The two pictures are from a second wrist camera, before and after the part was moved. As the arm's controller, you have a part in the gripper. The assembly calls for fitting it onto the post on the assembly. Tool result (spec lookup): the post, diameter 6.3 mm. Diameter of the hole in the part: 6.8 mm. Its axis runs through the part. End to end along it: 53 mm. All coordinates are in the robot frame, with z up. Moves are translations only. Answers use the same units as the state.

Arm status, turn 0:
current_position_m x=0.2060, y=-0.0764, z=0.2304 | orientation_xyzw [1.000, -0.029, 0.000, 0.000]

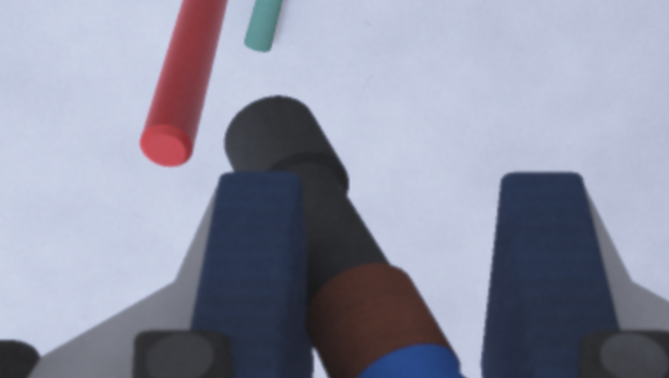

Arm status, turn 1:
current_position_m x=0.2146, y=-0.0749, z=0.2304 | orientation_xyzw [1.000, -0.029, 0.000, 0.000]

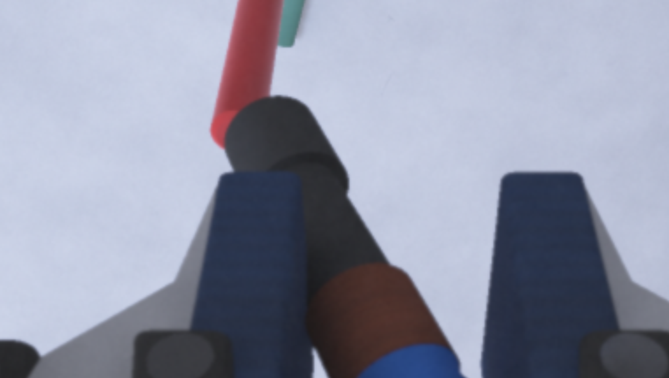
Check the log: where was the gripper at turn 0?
x=0.2060, y=-0.0764, z=0.2304
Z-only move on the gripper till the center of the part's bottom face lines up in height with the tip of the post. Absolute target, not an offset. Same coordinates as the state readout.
x=0.2146, y=-0.0749, z=0.2284
